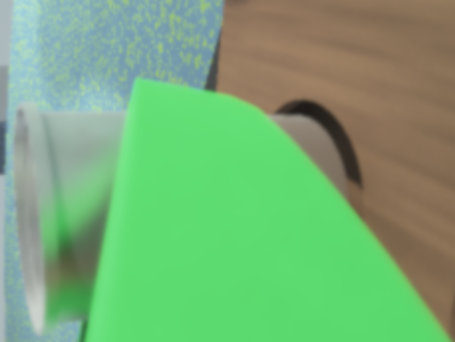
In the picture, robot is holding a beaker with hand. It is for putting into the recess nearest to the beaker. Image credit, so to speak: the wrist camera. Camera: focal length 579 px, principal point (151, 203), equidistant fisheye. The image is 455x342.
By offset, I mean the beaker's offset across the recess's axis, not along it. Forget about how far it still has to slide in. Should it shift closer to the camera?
No
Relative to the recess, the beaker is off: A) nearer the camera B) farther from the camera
A
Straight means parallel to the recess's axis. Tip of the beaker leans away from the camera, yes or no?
No
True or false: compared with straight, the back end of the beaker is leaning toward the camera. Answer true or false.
false
